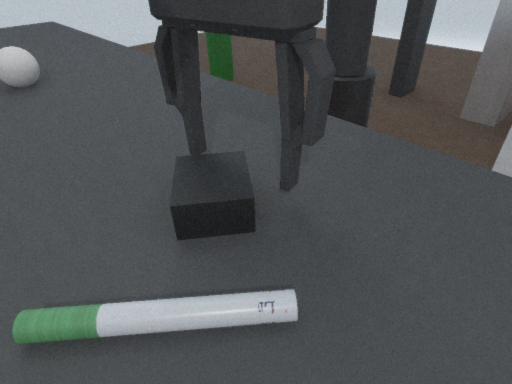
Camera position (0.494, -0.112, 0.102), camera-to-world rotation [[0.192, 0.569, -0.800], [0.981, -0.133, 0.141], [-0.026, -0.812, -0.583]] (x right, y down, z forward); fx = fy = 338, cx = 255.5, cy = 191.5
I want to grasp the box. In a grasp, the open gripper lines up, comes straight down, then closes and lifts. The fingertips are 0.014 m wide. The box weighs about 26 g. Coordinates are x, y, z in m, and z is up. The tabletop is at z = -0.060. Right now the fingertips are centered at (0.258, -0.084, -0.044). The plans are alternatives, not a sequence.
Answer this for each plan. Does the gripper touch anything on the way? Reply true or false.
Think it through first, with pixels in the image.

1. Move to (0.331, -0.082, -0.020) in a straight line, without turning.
Path of the gripper's tip: (240, 167) to (259, 194)
Height above the table: 0.016 m to 0.040 m
After 0.024 m, a finger hits the box at (196, 161).
Answer: true

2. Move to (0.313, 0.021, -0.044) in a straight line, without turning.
Path of the gripper's tip: (240, 167) to (392, 188)
Height above the table: 0.016 m to 0.016 m
Nothing is in the way.
Answer: false

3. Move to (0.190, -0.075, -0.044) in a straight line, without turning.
Path of the gripper's tip: (240, 167) to (237, 131)
Height above the table: 0.016 m to 0.016 m
Nothing is in the way.
Answer: false

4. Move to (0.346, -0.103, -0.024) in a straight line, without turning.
Path of the gripper's tip: (240, 167) to (227, 221)
Height above the table: 0.016 m to 0.036 m
After 0.024 m, a finger hits the box at (189, 165).
Answer: true

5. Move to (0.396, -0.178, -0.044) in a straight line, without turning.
Path of the gripper's tip: (240, 167) to (81, 347)
Height above the table: 0.016 m to 0.016 m
After 0.025 m, a finger hits the box at (179, 171).
Answer: true
